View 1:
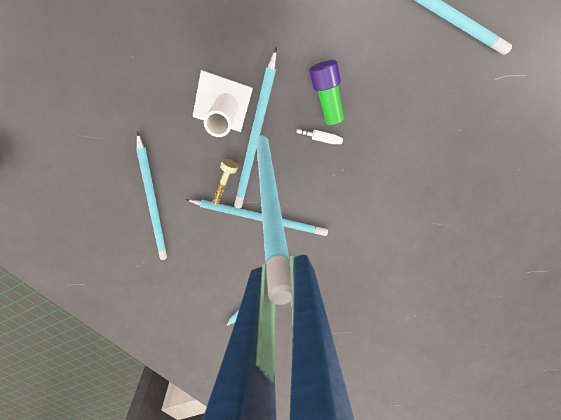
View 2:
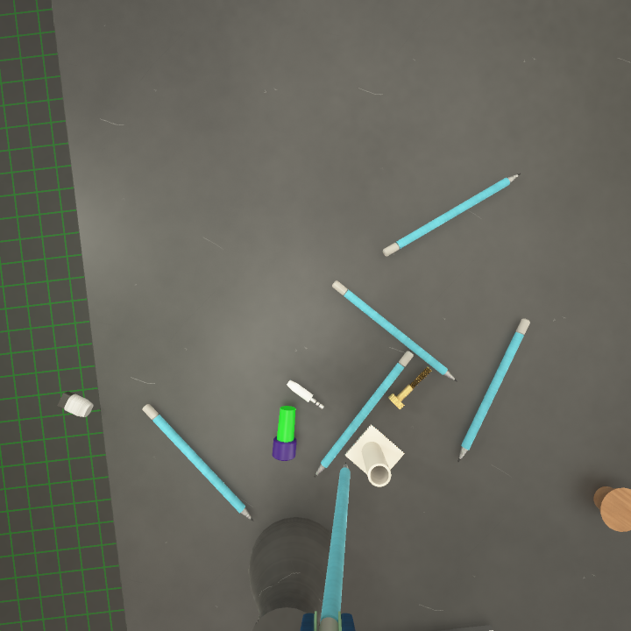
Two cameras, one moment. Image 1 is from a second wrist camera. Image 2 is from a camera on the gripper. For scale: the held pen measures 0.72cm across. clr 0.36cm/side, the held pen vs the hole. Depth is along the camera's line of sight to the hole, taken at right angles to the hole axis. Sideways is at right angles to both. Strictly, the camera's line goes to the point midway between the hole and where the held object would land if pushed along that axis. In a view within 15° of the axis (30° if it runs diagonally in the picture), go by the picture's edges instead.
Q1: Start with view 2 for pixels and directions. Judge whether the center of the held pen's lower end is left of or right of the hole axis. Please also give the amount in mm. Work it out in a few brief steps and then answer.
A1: Leading end at (346, 462), hole at (379, 475)
Gap along the axis ≈ 10.6 mm
Pushed straight in, it lands at (345, 456)
Its miss has a component of 29.0 px left
Scale that way ≈ 1.31 px/mm
Offset = 29.0 / 1.31 = 22.1 mm
Answer: left, 22.1 mm
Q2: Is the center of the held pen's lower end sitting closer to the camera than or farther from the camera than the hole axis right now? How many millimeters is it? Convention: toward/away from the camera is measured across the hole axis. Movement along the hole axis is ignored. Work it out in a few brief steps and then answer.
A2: View 2: leading end at (346, 462), hole at (379, 475)
View 1: leading end at (261, 134), hole at (217, 124)
Let g be the gap along the axis, d the offset away from view 2's camera, and s the offset to the right in view 2
s ≈ -22.2 mm
In view 2 it looks -14.4 mm out along the axis: 0.46 g + 0.89 d + 0.07 s = -14.4
In view 1 it looks -7.2 mm out along the axis: 0.38 g - 0.38 d + 0.84 s = -7.2
Solving: g = 10.3 mm, d = -19.8 mm
Answer: closer, 19.8 mm
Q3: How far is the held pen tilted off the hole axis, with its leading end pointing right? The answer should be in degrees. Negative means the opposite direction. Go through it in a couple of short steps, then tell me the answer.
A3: Leading end at (346, 462)
50 mm back along its center line: (342, 502)
If it were straight, that would be at (351, 501)
The difference has a component of 9.6 px left
At about 1.7 px/mm, that's 9.6 / 1.7 = 5.6 mm
Its tail end leans asin(5.6 / 50) = 6° that way, so its leading end points right
Answer: +6
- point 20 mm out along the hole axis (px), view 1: (212, 135)
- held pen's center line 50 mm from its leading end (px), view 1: (265, 164)
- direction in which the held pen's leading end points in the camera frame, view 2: [0.11, -0.03, 0.99]
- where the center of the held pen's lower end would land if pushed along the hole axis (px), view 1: (262, 128)
